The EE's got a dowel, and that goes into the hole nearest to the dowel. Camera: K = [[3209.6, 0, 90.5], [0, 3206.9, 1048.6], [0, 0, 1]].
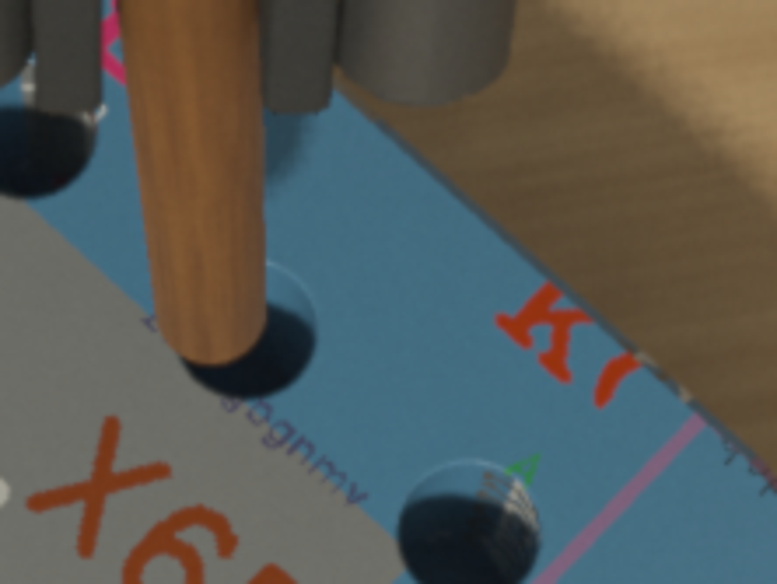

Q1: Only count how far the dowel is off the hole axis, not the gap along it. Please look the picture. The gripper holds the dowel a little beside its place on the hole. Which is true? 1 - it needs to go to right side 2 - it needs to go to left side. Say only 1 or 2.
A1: 1
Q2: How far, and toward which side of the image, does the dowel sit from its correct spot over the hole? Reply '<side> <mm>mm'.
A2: left 1.6mm
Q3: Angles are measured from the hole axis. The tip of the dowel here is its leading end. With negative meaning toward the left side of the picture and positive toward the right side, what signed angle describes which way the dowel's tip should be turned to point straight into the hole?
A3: -2°
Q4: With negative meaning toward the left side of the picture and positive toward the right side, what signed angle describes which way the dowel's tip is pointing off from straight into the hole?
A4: +2°
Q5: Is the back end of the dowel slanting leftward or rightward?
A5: It slants leftward.
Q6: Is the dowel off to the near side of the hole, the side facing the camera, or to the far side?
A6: near
